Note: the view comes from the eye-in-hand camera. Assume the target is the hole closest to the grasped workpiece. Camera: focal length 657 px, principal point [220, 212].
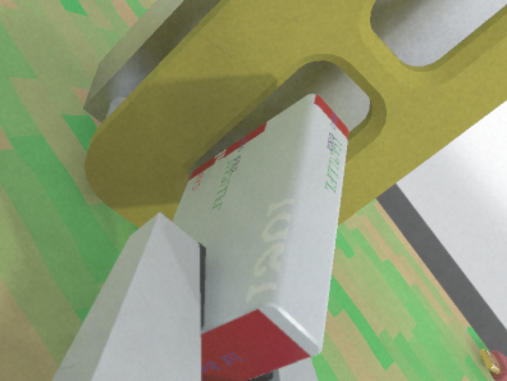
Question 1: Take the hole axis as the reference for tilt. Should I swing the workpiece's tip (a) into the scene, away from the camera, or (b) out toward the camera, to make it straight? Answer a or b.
a
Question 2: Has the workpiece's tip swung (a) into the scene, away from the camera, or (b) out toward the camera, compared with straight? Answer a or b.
b
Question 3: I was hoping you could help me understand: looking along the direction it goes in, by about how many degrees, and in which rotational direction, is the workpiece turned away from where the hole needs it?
3° clockwise
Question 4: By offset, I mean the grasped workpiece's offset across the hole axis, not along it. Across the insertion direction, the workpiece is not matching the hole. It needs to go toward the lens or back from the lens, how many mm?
Back from the lens, 2.8 mm.
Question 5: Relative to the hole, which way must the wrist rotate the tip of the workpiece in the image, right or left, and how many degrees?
Left, 13 degrees
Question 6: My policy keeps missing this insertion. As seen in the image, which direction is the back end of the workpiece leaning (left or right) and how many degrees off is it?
Left, 13 degrees
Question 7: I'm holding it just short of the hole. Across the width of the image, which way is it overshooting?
To the left.
